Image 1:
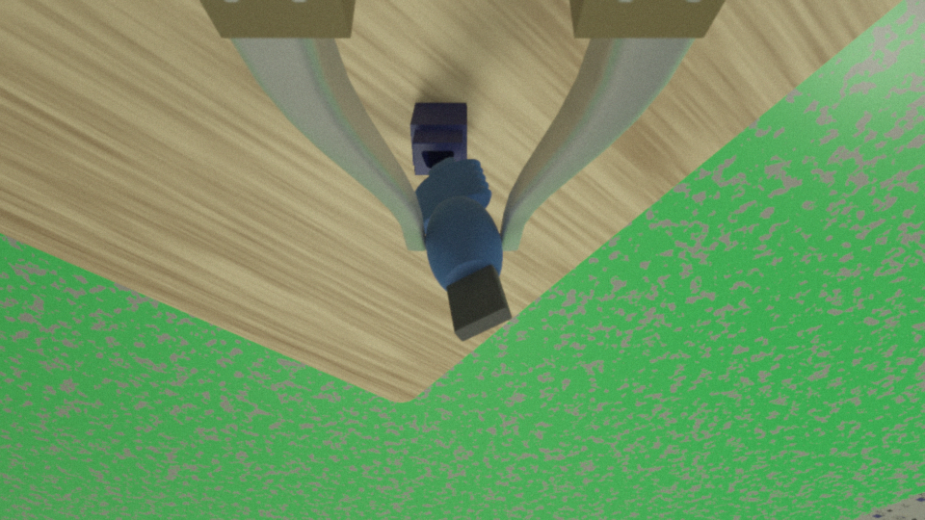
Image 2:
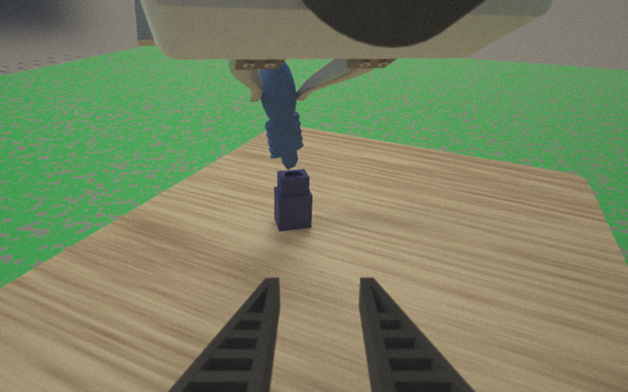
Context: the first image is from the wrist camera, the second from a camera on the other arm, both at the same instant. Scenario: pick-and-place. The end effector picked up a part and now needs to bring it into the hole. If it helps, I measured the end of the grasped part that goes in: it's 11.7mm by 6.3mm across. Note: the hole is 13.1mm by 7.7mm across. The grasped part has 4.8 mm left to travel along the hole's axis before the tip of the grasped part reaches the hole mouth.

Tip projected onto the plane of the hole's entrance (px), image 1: (443, 159)
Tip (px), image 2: (290, 167)
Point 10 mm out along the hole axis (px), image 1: (436, 171)
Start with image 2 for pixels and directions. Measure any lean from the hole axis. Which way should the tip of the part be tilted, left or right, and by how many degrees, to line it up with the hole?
Left, 8.9 degrees
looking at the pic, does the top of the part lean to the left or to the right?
left
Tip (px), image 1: (443, 165)
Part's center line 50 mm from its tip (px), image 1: (462, 243)
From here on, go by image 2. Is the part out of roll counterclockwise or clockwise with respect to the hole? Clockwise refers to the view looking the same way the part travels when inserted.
Counterclockwise
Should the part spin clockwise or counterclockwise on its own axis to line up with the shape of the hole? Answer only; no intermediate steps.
Clockwise
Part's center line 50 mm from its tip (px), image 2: (278, 93)
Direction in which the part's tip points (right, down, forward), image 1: [-0.15, -0.64, 0.76]
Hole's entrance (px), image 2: (293, 173)
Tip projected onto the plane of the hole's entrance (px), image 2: (290, 174)
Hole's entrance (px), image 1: (438, 159)
